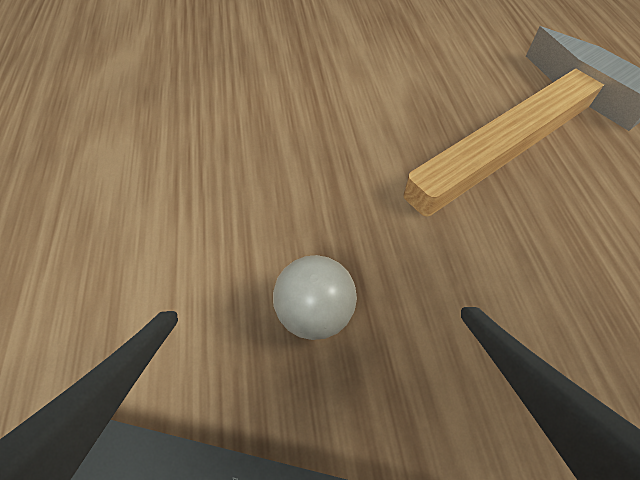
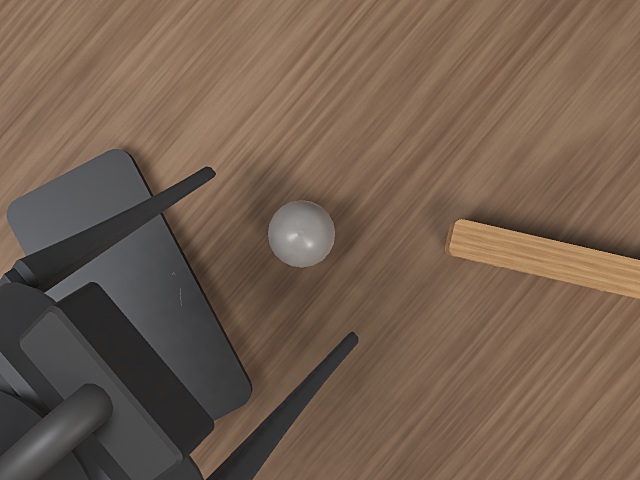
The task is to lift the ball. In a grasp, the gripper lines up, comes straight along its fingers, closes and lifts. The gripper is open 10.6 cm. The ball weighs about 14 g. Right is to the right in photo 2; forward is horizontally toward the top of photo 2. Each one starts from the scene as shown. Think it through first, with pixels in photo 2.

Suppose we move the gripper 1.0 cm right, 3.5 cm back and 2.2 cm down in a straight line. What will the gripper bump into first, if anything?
Path of the gripper's tip: (282, 254) to (303, 318)
Height above the table: 3.3 cm to 1.2 cm
Nothing is in the way.
Answer: Nothing

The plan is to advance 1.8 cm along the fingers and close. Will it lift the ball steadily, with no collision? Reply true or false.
Open fingertips: (235, 162) and (367, 314)
Their height above the table: 2.0 cm
Way in: clear.
The fingers overlap it by 1.5 cm from their tips.
Width at the pads: 3.4 cm
Once gripped, the pads press on it about 15° from head-on.
Weight: about 14 g
Center of mass: (301, 233)
The pads can hold that.
Answer: true
